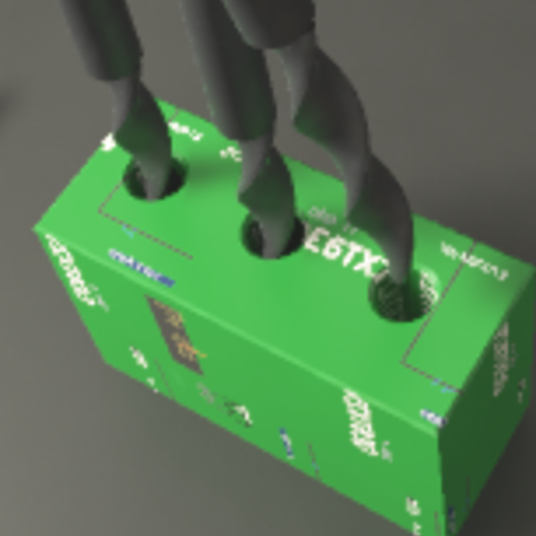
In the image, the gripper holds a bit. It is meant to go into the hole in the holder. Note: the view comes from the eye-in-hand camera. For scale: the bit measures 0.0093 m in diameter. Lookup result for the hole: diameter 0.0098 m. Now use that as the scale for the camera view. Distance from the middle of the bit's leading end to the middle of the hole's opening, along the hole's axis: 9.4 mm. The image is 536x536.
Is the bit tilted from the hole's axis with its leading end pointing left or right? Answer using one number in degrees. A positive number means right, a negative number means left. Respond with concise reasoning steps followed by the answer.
Leading end at [400, 256]
50 mm back along its center line: [295, 52]
If it were straight, that would be at [376, 42]
The difference has a component of 82.3 px left
At about 8.36 px/mm, that's 82.3 / 8.36 = 9.8 mm
Its tail end leans asin(9.8 / 50) = 11° that way, so its leading end points right
=> 11

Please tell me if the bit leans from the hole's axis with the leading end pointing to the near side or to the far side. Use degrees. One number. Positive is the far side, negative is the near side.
-1
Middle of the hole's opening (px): [404, 292]
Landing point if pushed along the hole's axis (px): [403, 287]
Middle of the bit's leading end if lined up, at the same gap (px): [400, 261]
